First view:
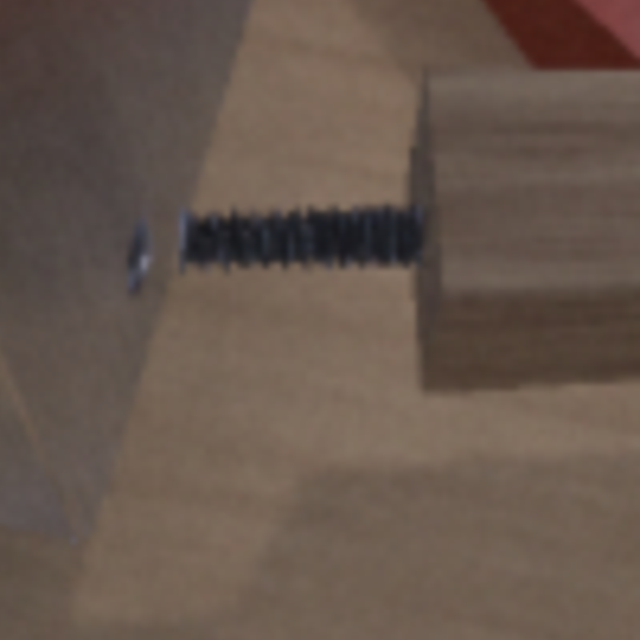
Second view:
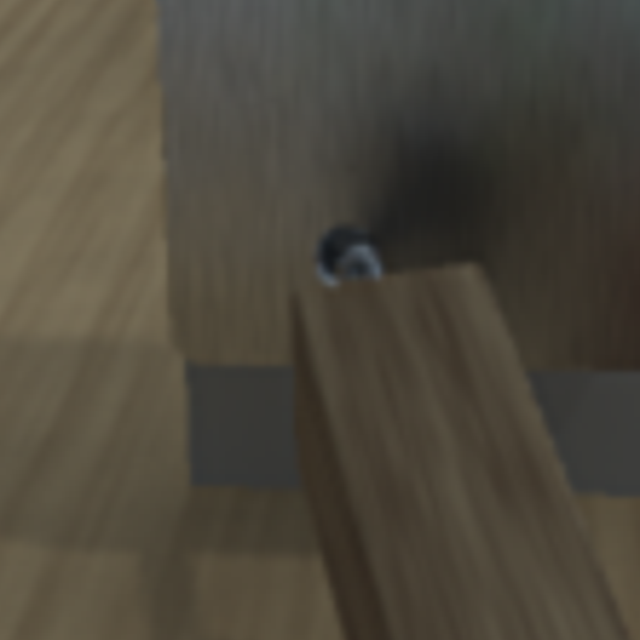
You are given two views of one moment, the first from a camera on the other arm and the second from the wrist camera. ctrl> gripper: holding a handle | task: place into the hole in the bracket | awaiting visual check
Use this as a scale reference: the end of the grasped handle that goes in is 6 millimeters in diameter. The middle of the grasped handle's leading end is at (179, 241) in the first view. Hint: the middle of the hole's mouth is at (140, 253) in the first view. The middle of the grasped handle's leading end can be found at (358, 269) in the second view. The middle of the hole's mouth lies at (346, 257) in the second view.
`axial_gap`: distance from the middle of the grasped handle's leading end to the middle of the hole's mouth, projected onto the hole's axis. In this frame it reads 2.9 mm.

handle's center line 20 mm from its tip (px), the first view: (411, 235)
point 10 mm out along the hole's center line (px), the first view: (254, 276)
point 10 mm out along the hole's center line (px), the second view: (336, 297)
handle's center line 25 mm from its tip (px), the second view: (398, 391)
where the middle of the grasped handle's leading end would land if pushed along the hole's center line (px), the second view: (360, 258)
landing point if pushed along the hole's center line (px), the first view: (146, 235)

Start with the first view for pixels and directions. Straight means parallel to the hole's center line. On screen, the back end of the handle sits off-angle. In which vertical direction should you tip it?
Down

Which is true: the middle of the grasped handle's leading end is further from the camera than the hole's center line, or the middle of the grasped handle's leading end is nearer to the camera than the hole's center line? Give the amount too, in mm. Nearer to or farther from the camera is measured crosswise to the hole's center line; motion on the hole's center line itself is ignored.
0.8 mm further

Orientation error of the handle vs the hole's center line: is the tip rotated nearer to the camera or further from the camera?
nearer

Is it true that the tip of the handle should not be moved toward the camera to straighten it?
Yes

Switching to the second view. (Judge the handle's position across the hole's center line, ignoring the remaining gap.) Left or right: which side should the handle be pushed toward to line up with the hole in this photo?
left

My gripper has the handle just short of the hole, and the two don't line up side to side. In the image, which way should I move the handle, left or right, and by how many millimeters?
Left, 1.8 mm
